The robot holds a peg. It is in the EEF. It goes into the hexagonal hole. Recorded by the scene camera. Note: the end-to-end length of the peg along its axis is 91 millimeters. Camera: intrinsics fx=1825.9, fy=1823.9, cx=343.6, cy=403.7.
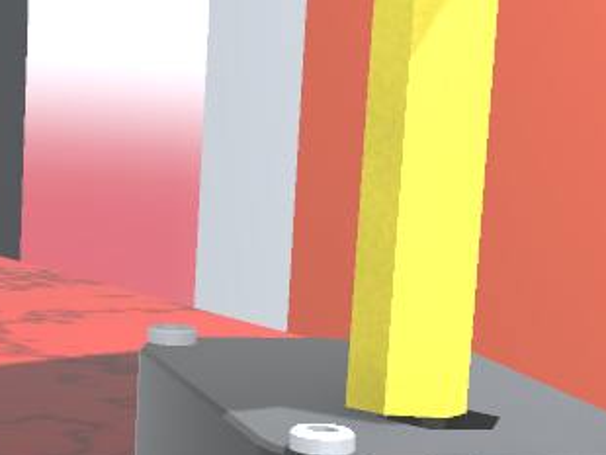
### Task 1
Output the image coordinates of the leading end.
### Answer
[405, 409]
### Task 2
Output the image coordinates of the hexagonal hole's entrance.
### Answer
[438, 417]
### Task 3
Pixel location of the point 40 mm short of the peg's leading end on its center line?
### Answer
[431, 59]
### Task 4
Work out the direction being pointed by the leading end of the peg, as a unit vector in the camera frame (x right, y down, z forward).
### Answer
[-0.07, 0.99, 0.11]
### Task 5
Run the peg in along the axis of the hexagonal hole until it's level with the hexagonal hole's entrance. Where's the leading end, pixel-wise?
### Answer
[405, 414]
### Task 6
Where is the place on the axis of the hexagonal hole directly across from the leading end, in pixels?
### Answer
[439, 412]
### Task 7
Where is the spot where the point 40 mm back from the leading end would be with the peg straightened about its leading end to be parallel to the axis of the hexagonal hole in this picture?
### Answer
[431, 58]
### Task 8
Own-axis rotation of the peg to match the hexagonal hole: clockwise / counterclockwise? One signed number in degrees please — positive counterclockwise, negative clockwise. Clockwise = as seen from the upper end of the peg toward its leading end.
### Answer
11.2
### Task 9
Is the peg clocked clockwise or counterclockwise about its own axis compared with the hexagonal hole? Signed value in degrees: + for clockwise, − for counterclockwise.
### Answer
11.2
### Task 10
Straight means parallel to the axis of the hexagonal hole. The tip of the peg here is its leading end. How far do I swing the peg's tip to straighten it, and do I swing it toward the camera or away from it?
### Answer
4.3°, away from the camera
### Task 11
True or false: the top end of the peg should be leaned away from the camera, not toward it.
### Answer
False
